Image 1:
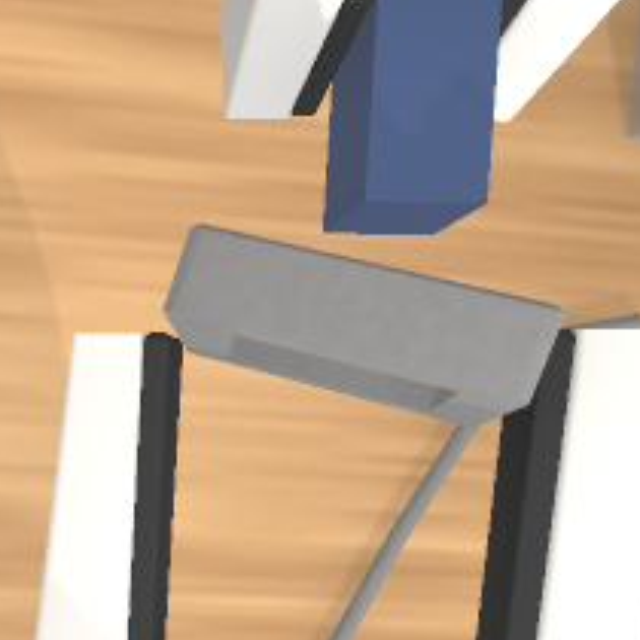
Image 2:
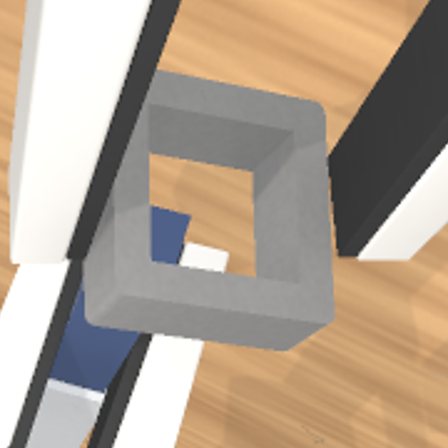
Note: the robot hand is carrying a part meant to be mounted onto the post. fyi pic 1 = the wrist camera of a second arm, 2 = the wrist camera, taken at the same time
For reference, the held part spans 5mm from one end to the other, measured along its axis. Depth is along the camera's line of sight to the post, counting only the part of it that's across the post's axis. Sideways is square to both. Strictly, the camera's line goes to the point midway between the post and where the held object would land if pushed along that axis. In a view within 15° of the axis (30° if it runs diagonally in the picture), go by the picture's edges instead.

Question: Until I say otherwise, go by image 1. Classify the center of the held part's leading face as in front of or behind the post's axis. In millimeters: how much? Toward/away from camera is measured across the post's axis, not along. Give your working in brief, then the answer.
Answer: Image 1: leading end at x=359, y=294, post at x=400, y=219
Image 2: leading end at x=186, y=231, post at x=141, y=241
Let g be the gap along the axis, d the offset away from image 1's camera, and s the offset to the right in image 1
s ≈ -2.0 mm
In image 1 it looks 4.1 mm out along the axis: 0.97 g + 0.25 d = 4.1
In image 2 it looks 1.9 mm out along the axis: 0.56 g + 0.72 d - 0.41 s = 1.9
Solving: g = 4.8 mm, d = -2.2 mm
Answer: in front, 2.2 mm

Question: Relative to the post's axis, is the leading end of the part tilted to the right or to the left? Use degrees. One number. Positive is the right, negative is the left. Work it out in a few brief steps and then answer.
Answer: Leading end at x=359, y=294
10 mm back along its center line: x=300, y=454
If it were straight, that would be at x=348, y=461
The difference has a component of 48.9 px to the left
At about 17.52 px/mm, that's 48.9 / 17.52 = 2.8 mm
Its back end leans asin(2.8 / 10) = 16° that way, so its leading end points to the right
Answer: 16

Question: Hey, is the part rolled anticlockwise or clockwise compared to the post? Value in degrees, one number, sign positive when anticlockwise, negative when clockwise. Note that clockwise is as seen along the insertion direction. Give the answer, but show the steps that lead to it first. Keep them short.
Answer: Across its leading end, its midline runs from x=202, y=256 to x=530, y=334
Matched to the post, that would run from x=205, y=248 to x=513, y=339
So it's rolled about 17° anticlockwise
Answer: 17

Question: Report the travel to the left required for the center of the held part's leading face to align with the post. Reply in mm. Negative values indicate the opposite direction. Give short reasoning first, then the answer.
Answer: Leading end at x=359, y=294, post at x=400, y=219
Gap along the axis ≈ 4.9 mm
Pushed straight on, it lands at x=364, y=211
Its miss has a component of 36.7 px to the left
Scale that way ≈ 18.2 px/mm
Offset = 36.7 / 18.2 = 2.0 mm
Answer: -2.0

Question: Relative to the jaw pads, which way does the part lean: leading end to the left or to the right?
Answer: right

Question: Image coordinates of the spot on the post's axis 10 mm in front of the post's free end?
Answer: x=389, y=384

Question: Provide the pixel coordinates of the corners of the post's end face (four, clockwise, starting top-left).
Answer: x=322, y=233, x=364, y=201, x=487, y=203, x=432, y=235

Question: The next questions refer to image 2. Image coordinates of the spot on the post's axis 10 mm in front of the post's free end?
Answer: x=180, y=166

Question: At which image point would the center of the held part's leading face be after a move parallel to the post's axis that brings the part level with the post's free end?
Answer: x=167, y=264

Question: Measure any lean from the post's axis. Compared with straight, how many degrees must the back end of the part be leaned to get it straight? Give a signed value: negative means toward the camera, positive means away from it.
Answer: -9°

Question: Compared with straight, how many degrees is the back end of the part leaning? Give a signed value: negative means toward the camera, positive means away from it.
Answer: +9°
